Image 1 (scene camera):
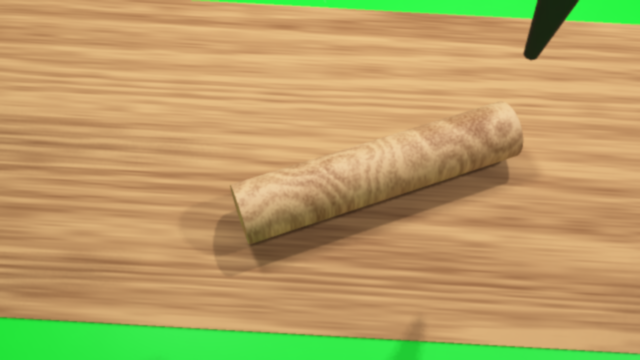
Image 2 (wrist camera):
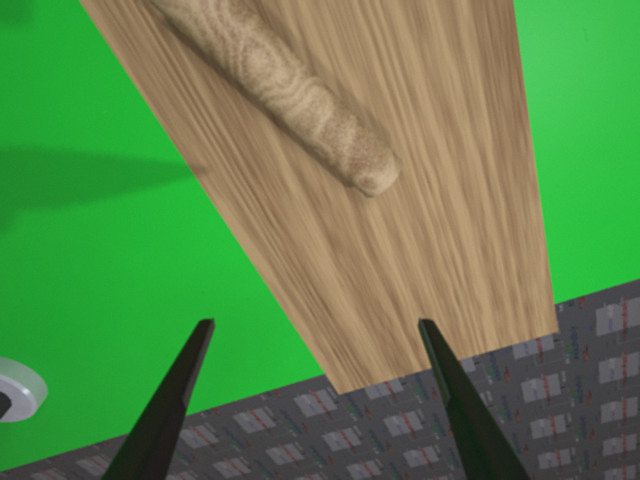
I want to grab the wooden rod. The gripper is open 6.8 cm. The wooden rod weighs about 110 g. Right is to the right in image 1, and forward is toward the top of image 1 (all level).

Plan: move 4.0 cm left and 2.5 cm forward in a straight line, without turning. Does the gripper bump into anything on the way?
No.
